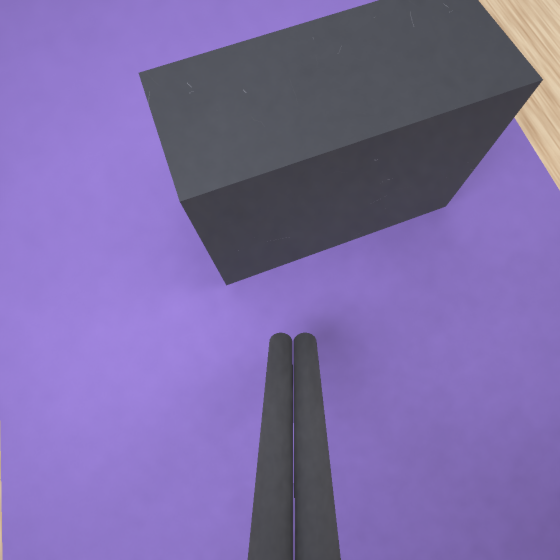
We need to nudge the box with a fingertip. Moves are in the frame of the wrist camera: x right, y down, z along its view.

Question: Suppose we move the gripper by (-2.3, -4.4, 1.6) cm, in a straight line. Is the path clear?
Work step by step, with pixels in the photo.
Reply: Path of the gripper's tip: (292, 351) to (230, 222)
Height above the table: 1.5 cm to 1.5 cm
After 3.0 cm, a finger hits the box at (236, 256).
Answer: No
